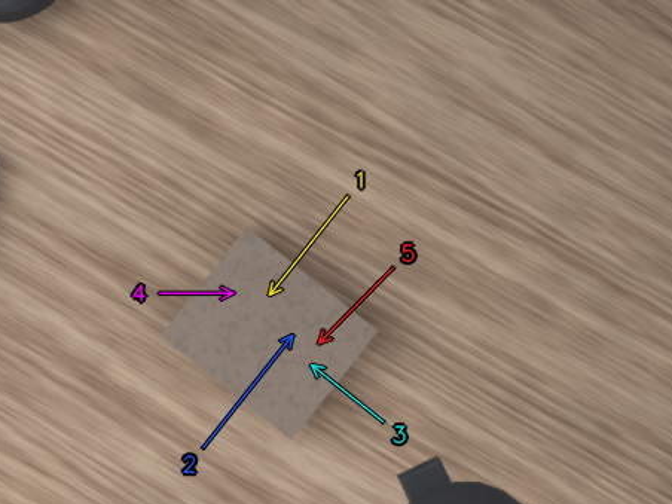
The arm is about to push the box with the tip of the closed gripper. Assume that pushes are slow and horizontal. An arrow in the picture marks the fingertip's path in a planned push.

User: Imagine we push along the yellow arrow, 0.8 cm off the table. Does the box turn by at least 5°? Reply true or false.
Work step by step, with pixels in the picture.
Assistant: The push goes from [347, 196] to [269, 295].
In the picture, it goes mostly down.
The center of mass is at [268, 332].
The push's line passes left of the center of mass.
Pushing down, left of the center of mass, turns it counterclockwise.
Answer: true
